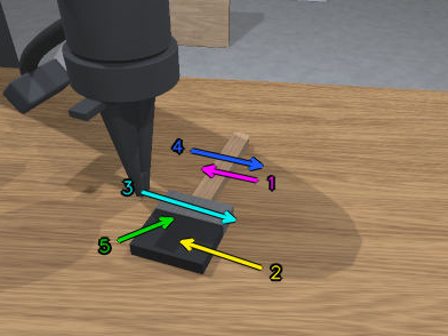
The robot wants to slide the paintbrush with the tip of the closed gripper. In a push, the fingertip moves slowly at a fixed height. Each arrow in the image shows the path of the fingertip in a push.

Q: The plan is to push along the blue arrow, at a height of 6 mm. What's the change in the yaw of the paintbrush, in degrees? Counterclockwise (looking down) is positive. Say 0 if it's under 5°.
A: -23
